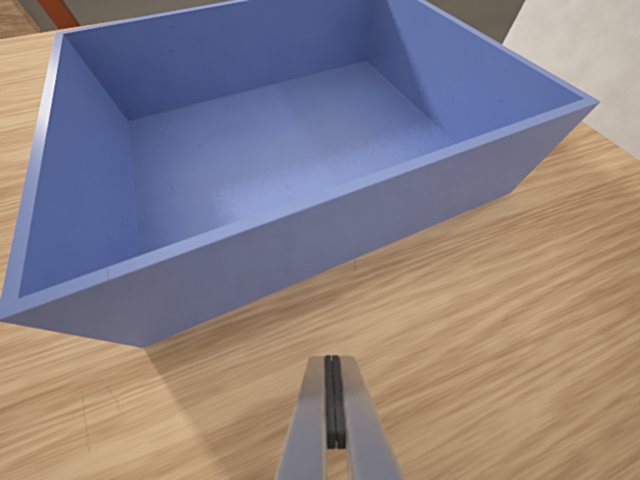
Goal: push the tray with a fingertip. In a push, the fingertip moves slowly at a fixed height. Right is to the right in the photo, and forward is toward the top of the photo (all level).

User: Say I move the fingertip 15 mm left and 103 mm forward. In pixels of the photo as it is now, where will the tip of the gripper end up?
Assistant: [301, 160]

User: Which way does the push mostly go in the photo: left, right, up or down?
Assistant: up

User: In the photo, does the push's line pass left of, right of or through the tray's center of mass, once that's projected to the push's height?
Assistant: Through it

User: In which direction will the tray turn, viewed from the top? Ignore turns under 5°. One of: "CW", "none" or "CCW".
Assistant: none
